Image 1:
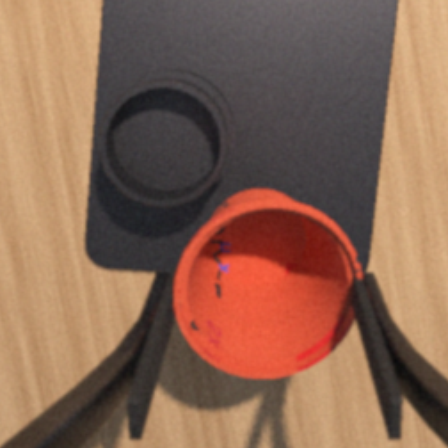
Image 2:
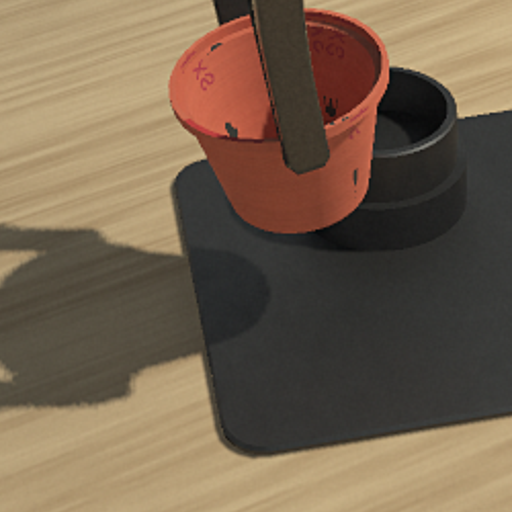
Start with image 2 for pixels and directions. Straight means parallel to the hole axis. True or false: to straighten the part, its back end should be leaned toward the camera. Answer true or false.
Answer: false
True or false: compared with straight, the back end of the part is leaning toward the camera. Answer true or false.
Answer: true
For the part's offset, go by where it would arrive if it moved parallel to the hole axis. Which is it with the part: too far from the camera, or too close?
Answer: Too close to the camera, 29 mm.
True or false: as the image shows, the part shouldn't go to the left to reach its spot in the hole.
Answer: True
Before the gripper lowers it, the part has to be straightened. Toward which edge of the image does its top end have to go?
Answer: Right
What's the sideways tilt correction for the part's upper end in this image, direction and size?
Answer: Right, 5°
